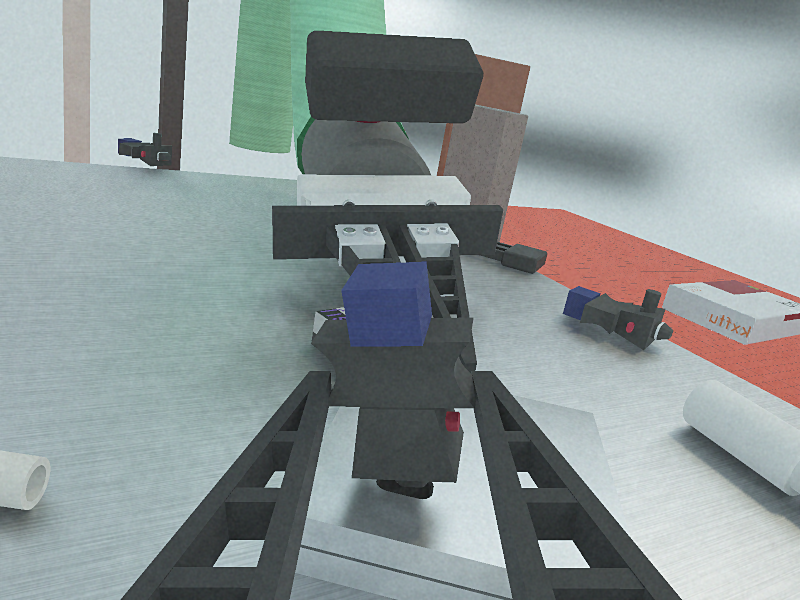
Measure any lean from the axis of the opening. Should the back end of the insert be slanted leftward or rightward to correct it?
It should be slanted rightward.
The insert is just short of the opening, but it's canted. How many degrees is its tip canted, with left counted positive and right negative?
-15°
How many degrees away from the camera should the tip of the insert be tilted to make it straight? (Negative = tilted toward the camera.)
-7°
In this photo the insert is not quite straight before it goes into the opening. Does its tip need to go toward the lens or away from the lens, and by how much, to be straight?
Toward the lens, 7°
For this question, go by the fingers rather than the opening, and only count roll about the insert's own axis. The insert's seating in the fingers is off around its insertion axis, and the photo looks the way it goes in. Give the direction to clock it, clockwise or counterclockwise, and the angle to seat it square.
counterclockwise, 11°
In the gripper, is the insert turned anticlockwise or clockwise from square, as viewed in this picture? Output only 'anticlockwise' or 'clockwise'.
clockwise
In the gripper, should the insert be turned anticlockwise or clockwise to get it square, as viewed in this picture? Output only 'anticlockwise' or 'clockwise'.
anticlockwise
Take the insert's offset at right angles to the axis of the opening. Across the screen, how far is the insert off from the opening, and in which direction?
1.4 mm to the right
